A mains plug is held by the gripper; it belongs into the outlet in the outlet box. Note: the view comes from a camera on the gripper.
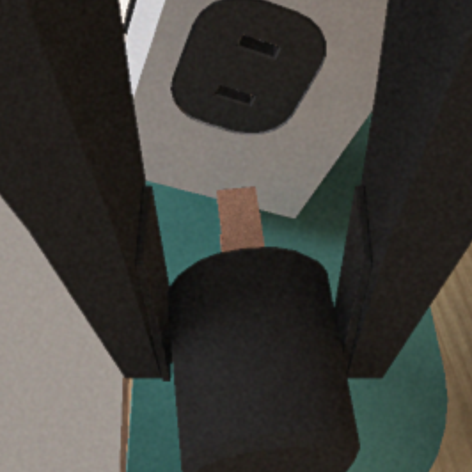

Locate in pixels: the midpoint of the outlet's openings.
(246, 72)
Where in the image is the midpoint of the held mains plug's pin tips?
(236, 212)
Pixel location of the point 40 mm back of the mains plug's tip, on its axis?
(267, 438)
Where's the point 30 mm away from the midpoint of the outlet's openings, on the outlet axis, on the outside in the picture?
(243, 195)
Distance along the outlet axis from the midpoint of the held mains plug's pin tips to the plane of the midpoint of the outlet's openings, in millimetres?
34.3 mm
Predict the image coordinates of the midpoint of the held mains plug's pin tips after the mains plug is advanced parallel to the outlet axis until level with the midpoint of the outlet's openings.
(240, 69)
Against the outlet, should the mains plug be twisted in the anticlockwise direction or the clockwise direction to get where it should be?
clockwise
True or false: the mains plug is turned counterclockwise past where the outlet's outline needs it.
True
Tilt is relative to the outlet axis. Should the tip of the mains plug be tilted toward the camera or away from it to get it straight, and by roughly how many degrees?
Away from the camera, 3°
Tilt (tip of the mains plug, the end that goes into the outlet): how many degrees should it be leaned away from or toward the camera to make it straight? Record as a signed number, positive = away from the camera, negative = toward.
3°
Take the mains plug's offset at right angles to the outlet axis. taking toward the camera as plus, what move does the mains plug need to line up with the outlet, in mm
-0.8 mm
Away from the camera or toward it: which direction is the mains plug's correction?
Away from the camera.
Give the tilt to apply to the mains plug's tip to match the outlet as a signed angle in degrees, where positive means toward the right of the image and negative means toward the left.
+8°
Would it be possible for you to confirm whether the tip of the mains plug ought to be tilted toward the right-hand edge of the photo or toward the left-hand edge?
It ought to be tilted toward the right-hand edge.
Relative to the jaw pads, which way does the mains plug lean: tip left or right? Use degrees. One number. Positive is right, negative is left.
-7
